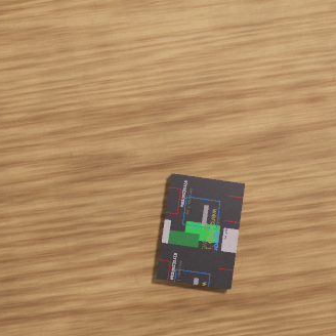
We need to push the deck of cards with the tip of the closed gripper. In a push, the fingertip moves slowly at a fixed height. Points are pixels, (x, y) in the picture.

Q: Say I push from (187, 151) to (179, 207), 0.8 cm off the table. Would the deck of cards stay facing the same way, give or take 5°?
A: No

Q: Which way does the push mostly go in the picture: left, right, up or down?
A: down
